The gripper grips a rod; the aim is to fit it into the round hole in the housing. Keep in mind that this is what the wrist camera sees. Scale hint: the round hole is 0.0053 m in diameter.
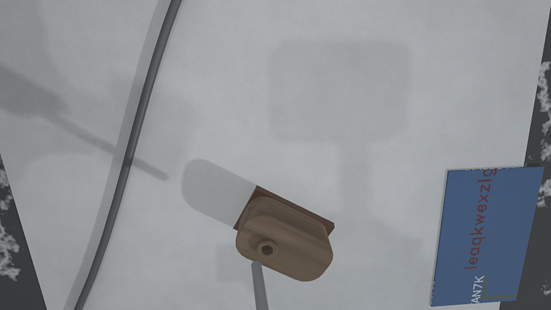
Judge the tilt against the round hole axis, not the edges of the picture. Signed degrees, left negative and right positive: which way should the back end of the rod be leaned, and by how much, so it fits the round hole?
-10.0°
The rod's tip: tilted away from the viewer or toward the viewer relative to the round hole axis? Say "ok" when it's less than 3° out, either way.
ok
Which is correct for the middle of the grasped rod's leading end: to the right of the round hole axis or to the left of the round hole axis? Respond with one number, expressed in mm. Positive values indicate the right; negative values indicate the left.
-4.3
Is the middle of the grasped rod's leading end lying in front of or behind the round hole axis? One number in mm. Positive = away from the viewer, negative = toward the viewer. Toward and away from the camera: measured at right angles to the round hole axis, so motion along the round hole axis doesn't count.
0.7
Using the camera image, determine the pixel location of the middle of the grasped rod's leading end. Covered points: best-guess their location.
[256, 264]
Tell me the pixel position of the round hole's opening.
[266, 250]
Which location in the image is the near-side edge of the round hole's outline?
[267, 245]
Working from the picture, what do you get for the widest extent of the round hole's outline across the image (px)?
12 px
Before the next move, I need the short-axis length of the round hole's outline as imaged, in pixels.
9 px
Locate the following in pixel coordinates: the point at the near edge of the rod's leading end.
[256, 260]
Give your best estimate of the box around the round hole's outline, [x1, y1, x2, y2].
[261, 245, 272, 255]
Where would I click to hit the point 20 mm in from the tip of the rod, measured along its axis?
[261, 305]
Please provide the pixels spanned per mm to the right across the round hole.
2.2
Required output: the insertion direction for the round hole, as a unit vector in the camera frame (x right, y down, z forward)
[0.00, -0.33, 0.94]
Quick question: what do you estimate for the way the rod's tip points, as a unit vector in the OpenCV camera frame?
[-0.17, -0.35, 0.92]
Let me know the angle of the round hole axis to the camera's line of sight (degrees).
39.7°
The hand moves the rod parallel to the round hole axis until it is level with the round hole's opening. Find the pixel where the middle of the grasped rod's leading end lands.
[257, 251]
